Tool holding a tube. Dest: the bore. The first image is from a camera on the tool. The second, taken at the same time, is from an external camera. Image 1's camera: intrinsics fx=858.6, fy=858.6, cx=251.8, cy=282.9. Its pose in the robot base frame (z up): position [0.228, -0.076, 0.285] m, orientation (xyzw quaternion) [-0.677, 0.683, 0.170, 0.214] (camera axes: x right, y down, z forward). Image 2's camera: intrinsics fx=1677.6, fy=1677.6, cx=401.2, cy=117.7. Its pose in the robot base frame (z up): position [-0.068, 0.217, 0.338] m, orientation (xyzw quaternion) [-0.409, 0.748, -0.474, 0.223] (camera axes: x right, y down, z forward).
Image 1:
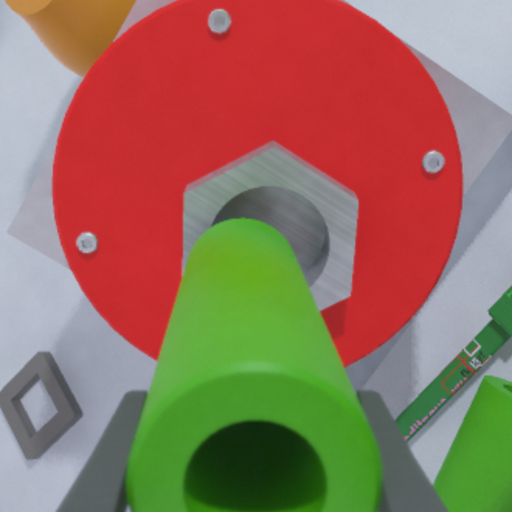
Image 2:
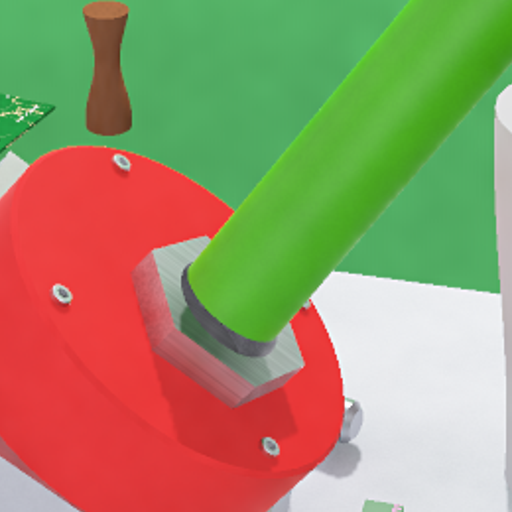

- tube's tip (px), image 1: (241, 274)
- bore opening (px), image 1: (268, 245)
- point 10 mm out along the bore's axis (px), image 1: (269, 257)
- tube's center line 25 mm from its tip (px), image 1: (243, 295)
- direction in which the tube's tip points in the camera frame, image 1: [-0.02, -0.20, 0.98]
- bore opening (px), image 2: (229, 308)
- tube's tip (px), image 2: (233, 301)
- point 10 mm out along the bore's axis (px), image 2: (253, 284)
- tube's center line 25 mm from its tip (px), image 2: (293, 230)
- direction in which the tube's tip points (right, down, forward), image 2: [-0.62, 0.73, 0.27]
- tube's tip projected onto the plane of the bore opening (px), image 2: (215, 319)
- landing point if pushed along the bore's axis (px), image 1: (242, 265)

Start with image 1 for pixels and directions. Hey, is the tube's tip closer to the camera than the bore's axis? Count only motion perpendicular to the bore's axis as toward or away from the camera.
no

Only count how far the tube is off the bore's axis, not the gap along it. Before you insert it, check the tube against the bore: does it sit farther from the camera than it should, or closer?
Farther

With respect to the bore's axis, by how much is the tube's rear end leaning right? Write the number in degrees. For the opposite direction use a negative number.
+1

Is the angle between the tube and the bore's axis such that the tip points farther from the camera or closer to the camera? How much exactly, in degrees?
8° farther

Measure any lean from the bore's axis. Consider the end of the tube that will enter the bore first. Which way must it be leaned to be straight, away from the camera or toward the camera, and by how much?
Toward the camera, 8°

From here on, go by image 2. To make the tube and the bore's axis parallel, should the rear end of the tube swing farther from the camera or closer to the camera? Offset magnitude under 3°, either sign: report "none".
closer
